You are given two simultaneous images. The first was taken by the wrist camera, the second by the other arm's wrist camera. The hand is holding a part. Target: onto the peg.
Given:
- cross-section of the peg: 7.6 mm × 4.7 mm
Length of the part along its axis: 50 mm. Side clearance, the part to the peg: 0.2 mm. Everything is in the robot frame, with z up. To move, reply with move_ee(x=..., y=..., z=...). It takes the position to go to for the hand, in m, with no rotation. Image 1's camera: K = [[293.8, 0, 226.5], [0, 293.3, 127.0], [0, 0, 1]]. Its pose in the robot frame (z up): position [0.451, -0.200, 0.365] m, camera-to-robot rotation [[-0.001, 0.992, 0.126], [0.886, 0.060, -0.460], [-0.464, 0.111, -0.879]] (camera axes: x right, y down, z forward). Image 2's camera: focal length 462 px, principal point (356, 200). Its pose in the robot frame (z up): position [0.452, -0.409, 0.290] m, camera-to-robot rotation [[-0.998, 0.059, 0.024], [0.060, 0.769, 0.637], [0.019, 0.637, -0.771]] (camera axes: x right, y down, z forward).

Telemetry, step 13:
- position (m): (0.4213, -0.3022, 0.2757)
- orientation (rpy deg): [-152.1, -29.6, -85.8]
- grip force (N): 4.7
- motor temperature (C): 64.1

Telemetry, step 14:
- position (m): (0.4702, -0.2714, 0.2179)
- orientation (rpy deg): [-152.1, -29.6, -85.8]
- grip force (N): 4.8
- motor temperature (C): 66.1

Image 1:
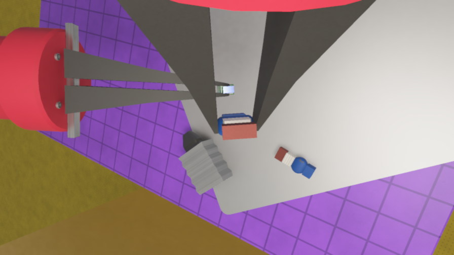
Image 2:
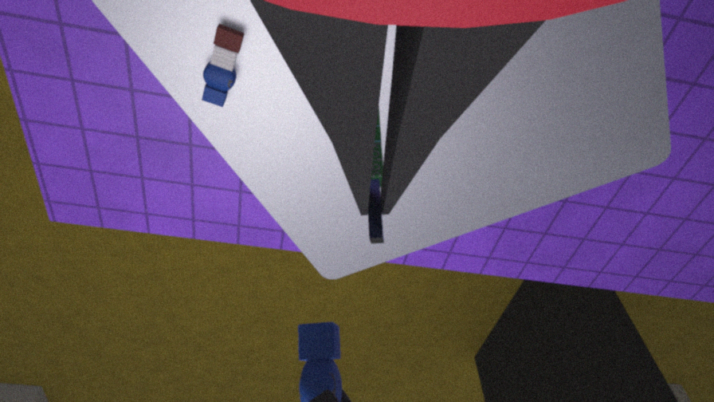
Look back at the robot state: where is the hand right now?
(0.4702, -0.2714, 0.2179)
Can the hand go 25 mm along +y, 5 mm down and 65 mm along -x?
move_ee(x=0.4052, y=-0.2464, z=0.2129)
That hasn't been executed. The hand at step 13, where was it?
(0.4213, -0.3022, 0.2757)
